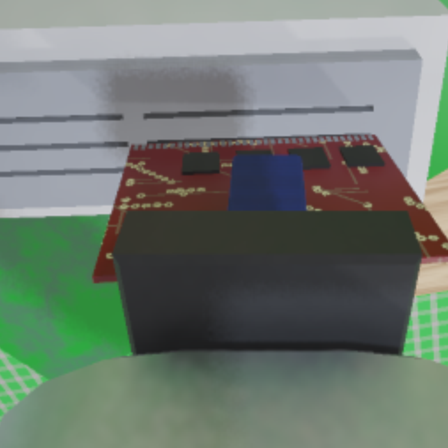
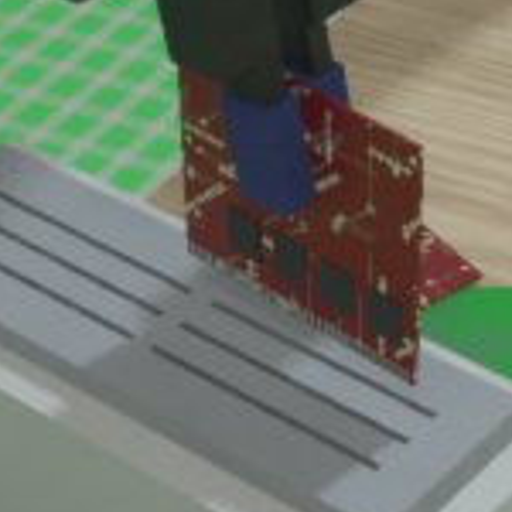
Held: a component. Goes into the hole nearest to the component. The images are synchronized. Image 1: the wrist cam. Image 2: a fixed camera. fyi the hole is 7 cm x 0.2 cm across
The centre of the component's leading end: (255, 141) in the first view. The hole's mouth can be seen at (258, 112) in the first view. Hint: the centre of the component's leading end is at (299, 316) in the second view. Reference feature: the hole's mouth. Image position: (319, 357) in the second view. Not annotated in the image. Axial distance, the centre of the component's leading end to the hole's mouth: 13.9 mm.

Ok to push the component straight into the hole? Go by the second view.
No. Swing the component's rear end 7° left, pivoting on its leading end. Shift the component 3 mm right and 1 mm to the far side. Then slide it straight in.
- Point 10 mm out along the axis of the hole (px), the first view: (258, 127)
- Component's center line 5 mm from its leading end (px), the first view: (256, 148)
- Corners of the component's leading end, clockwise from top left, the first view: (136, 144), (370, 134), (370, 139), (136, 149)
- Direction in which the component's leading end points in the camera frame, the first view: [-0.09, -0.48, 0.87]
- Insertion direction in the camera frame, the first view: [-0.03, -0.57, 0.82]
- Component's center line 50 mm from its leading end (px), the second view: (295, 132)
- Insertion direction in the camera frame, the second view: [0.00, 0.79, 0.62]
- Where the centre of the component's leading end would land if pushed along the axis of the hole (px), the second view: (308, 361)
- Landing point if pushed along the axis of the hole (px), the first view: (254, 119)
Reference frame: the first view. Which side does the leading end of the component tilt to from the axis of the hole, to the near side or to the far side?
Far side
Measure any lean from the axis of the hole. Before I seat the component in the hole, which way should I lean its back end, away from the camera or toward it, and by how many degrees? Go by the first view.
Away from the camera, by 6 degrees.
